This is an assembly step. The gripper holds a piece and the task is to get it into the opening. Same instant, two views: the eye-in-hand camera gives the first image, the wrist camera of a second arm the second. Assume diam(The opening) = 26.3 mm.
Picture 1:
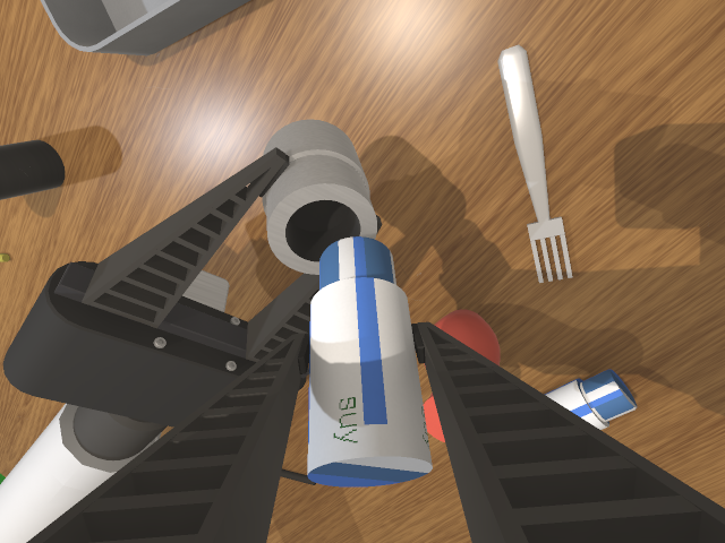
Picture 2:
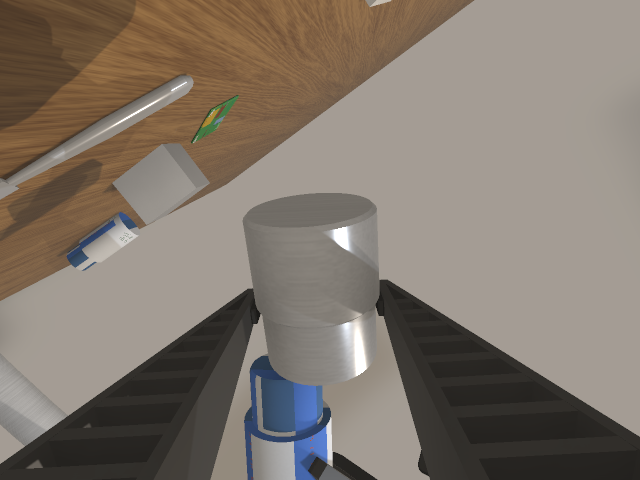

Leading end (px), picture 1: (356, 260)
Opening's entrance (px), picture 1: (323, 232)
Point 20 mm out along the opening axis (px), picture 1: (330, 269)
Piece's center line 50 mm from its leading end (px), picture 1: (365, 396)
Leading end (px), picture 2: (285, 363)
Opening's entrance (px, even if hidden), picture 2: (322, 347)
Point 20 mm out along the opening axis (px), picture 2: (326, 392)
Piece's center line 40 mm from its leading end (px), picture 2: (290, 465)
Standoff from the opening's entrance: 5.9 mm
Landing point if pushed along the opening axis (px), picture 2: (283, 350)
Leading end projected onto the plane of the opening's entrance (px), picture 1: (353, 250)
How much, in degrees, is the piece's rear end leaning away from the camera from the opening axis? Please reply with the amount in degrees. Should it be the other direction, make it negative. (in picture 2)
-12.8
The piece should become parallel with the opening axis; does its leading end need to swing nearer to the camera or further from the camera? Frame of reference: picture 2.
Nearer
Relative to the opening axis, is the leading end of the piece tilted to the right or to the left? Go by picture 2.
Right
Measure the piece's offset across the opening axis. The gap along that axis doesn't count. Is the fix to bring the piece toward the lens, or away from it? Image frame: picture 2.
Toward the lens, 1.7 mm.
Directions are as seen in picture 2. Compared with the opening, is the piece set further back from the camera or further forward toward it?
Further back
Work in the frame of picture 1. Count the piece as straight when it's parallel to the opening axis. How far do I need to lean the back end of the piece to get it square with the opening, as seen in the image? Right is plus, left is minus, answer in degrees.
8.3°
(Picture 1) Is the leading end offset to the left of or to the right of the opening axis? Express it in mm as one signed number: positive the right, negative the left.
+9.0
